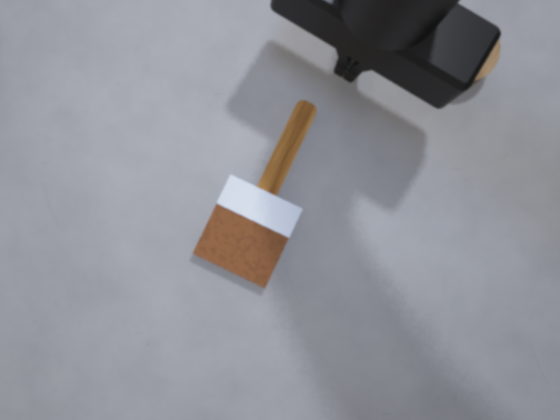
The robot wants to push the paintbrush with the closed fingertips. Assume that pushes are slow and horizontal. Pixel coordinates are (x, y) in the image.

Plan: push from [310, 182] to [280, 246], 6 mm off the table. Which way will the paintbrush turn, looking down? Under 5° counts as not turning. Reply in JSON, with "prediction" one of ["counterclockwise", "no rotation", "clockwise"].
{"prediction": "clockwise"}
